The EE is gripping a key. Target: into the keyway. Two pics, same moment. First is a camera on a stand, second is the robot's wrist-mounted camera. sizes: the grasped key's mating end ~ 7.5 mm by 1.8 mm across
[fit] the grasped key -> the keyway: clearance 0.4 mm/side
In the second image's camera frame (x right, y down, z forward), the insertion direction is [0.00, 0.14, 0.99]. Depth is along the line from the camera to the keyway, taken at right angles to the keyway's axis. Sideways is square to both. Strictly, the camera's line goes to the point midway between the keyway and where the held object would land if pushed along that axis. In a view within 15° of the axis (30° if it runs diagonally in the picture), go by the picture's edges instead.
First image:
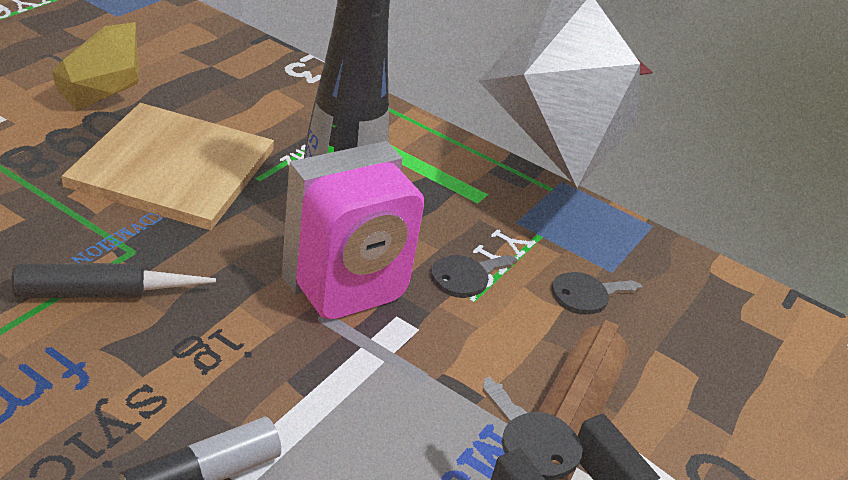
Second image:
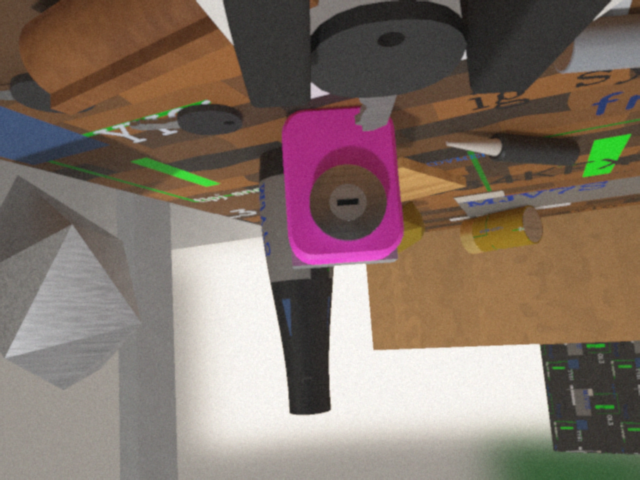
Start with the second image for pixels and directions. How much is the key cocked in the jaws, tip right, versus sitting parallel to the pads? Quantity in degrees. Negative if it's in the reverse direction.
1
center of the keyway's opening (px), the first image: (375, 245)
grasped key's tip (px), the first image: (486, 379)
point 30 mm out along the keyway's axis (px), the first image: (416, 295)
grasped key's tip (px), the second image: (367, 126)
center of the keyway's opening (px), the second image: (348, 202)
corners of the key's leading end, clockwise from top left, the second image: (361, 123), (372, 122), (372, 130), (362, 131)
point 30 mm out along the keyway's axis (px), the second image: (353, 180)
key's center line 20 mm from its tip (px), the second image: (377, 85)
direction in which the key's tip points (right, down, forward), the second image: [0.01, 0.14, 0.99]
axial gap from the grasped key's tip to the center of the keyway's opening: 74 mm
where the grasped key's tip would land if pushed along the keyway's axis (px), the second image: (347, 202)
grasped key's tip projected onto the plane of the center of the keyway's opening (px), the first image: (376, 244)
